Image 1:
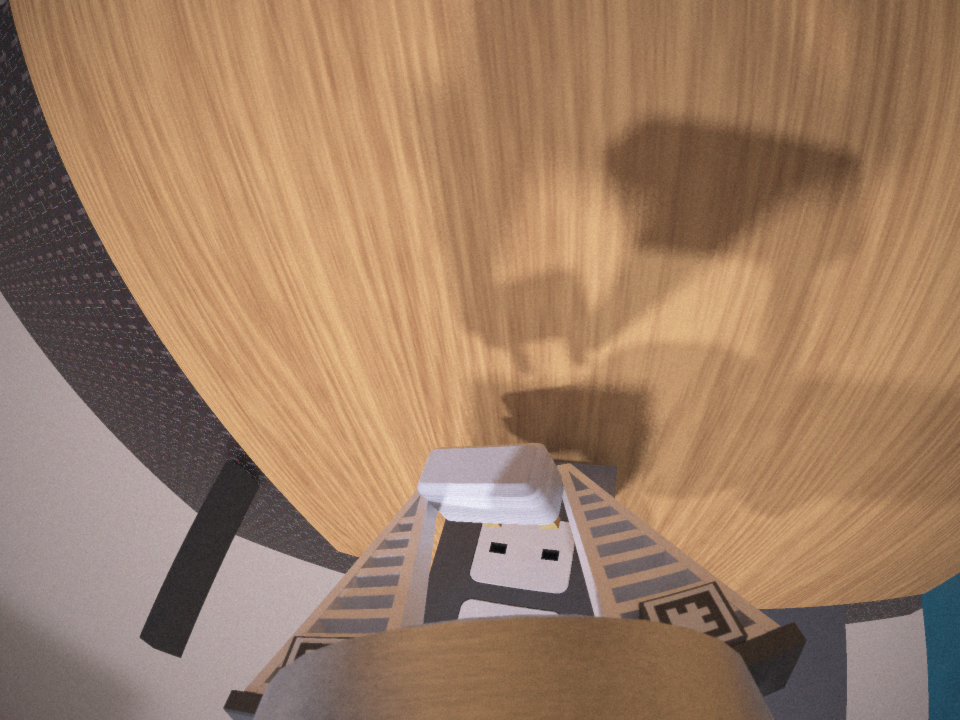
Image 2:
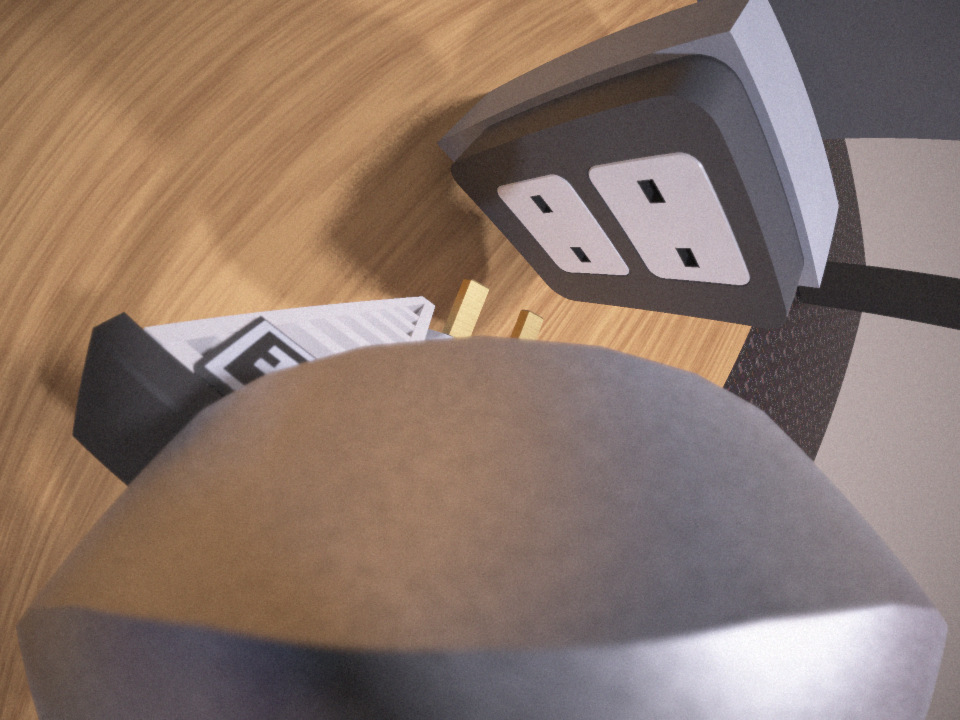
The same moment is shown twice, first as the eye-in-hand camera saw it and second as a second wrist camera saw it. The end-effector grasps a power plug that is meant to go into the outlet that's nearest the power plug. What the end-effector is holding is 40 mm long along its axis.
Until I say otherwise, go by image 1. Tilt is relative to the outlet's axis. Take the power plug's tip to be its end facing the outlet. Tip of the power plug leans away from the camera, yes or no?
No
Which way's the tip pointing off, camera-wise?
Toward the camera.
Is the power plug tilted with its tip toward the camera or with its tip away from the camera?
It's tilted 6° with its tip toward the camera.
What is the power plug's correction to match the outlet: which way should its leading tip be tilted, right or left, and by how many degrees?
Left, 15 degrees
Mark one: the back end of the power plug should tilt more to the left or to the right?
right
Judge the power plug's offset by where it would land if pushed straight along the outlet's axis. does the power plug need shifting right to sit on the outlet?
no
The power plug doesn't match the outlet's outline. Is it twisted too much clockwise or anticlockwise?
clockwise
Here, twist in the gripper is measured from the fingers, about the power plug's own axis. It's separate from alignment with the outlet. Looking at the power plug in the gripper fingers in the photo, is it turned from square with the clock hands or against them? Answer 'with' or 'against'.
with
